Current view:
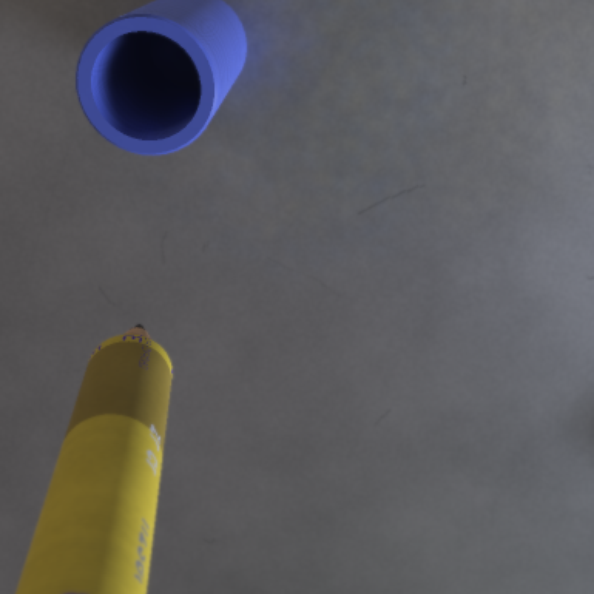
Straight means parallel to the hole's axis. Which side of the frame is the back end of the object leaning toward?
Right
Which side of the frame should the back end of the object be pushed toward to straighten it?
Left
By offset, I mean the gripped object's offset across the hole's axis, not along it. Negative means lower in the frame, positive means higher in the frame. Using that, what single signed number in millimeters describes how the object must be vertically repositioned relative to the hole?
+32.3 mm
